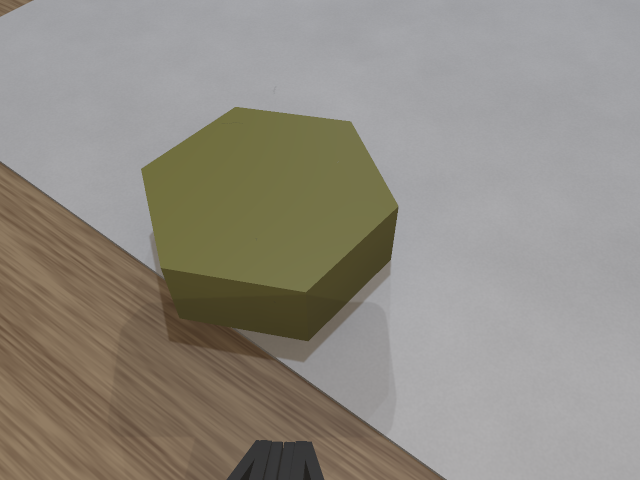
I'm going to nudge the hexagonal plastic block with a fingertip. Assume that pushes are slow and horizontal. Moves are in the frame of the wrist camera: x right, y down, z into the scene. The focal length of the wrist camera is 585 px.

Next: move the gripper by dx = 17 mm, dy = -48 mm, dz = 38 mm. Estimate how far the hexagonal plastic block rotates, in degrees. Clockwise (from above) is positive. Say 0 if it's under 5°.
-31
